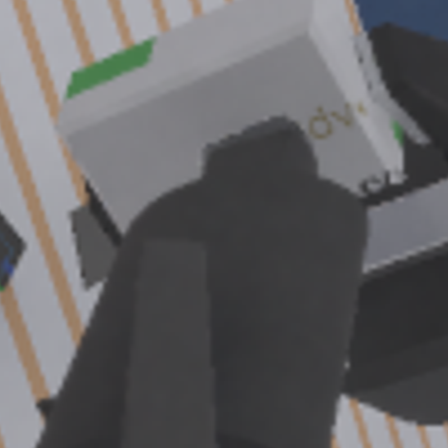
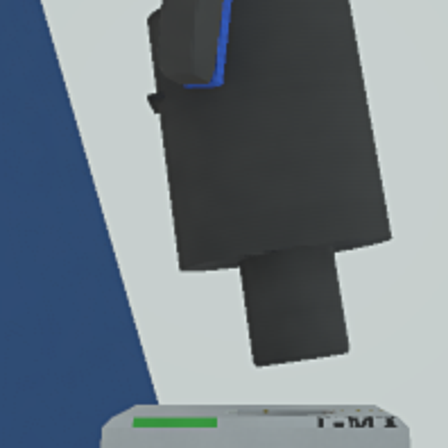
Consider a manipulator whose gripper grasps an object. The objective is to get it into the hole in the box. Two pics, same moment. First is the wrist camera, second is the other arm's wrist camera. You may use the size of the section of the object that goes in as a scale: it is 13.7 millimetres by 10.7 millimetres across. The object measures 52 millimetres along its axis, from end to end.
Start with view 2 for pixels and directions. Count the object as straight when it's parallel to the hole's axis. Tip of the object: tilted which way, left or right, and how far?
8° to the right
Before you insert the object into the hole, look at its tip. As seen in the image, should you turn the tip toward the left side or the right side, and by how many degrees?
The left side, 8 degrees
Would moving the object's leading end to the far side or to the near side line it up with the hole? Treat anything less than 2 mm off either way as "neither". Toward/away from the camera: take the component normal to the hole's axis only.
near side
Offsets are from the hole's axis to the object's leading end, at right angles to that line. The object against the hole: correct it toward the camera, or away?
toward the camera
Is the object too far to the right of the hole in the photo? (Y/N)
Y
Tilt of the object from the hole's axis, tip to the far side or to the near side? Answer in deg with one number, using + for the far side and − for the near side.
0
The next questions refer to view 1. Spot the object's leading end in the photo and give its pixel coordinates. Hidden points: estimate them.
(264, 162)
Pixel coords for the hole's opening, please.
(255, 159)
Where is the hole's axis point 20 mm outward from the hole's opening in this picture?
(247, 255)
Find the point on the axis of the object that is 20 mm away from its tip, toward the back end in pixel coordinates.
(232, 269)
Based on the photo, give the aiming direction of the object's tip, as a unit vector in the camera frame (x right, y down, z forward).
[0.26, -0.43, 0.86]
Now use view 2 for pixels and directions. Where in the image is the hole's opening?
(281, 411)
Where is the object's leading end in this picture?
(302, 360)
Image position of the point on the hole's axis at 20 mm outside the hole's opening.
(280, 262)
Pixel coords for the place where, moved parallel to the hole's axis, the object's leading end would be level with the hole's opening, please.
(302, 410)
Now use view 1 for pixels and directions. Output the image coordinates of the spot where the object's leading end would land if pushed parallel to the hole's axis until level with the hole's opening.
(266, 133)
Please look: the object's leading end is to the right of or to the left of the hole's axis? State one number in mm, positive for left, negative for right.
-1
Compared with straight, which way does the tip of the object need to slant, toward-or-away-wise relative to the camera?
Away from the camera
